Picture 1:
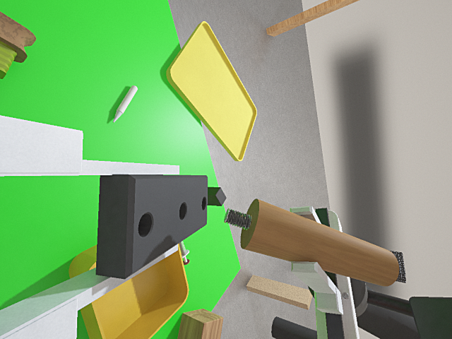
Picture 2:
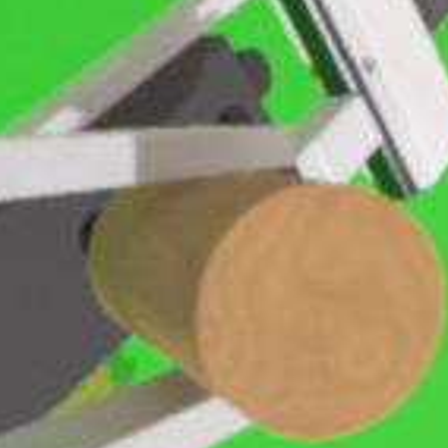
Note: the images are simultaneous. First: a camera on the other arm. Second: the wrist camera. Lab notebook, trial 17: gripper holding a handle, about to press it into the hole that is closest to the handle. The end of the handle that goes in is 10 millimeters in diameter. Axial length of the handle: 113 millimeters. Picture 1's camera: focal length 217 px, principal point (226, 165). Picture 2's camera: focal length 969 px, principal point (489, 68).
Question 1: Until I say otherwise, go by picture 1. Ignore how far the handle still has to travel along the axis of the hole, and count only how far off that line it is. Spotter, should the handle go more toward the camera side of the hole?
Yes
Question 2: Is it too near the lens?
No
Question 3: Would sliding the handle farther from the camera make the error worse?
Yes
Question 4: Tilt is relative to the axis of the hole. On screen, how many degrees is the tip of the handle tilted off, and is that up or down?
14°, up
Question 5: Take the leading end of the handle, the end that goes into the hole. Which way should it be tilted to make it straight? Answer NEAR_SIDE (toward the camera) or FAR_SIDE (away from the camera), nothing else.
FAR_SIDE
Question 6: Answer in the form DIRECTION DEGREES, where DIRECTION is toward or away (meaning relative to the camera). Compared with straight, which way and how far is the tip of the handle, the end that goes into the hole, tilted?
toward 22
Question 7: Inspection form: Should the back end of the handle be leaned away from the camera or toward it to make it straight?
The back end should be leaned 22° toward the camera.
